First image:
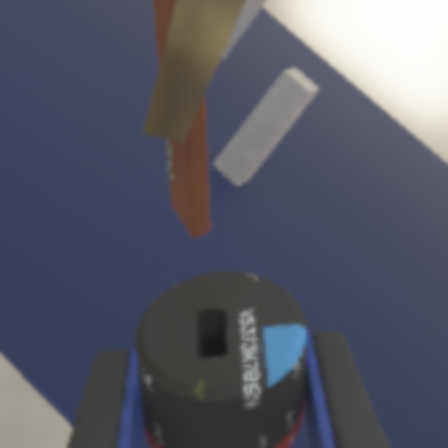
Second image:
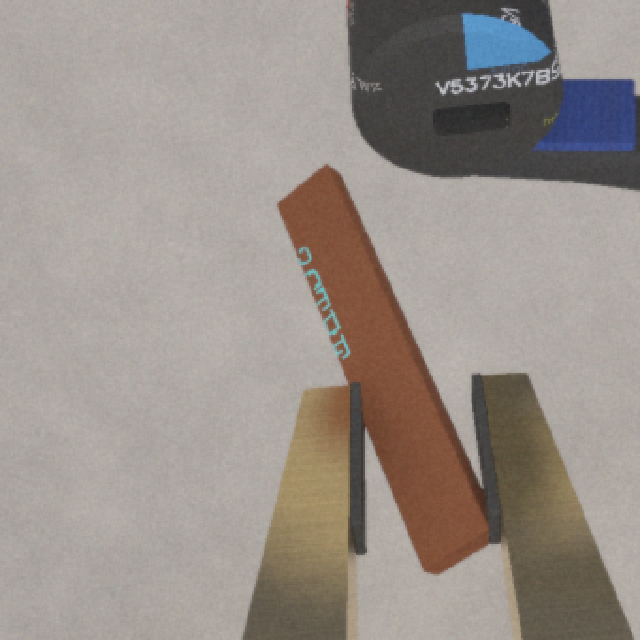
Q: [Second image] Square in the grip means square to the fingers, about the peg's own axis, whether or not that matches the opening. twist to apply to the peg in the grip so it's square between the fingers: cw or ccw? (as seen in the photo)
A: cw

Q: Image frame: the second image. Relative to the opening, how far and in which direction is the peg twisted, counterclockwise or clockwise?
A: It's twisted 27° counterclockwise.

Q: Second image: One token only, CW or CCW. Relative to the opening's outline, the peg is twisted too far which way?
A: CCW

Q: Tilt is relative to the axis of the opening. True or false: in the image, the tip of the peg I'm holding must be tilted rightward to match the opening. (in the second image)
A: True

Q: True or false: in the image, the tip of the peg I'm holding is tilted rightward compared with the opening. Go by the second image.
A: False

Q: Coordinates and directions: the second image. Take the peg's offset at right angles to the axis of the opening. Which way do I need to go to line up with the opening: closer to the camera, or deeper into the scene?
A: Closer to the camera.

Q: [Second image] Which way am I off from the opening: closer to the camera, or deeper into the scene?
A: Deeper into the scene.

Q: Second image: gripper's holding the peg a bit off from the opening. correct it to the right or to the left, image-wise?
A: to the right

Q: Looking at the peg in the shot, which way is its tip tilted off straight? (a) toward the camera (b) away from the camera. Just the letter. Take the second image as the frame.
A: b
